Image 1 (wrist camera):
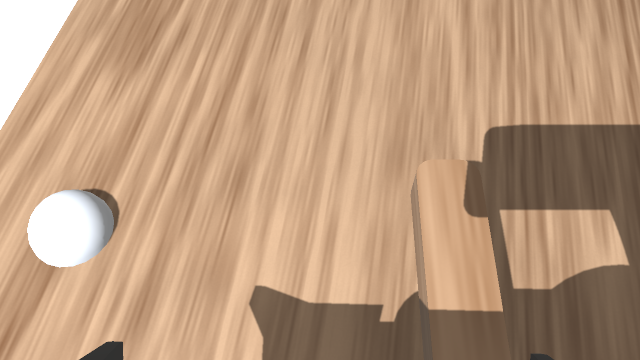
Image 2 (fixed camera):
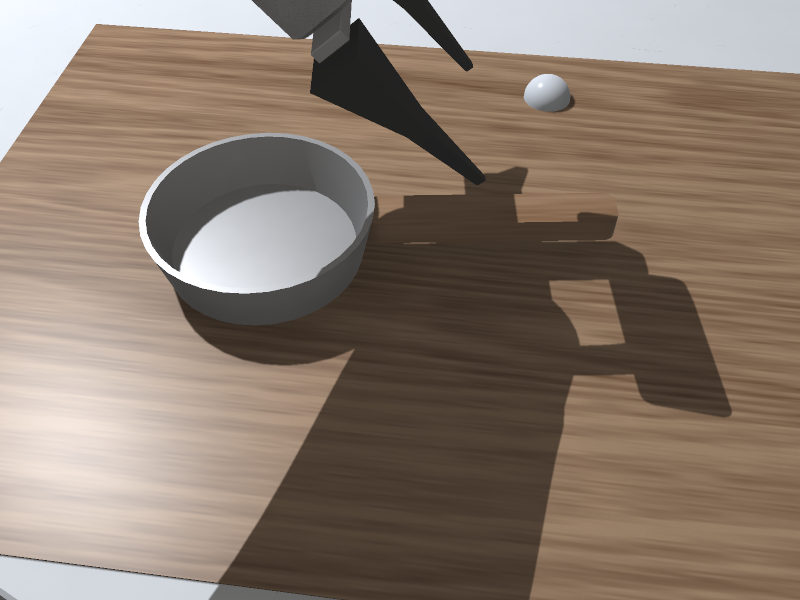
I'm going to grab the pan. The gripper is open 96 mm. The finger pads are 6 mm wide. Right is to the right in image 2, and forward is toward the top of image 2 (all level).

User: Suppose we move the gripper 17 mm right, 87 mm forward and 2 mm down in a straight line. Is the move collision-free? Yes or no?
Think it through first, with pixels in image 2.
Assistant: Path of the gripper's tip: [475, 120] to [494, 35]
Height above the table: 55 mm to 53 mm
Nothing is in the way.
Answer: Yes
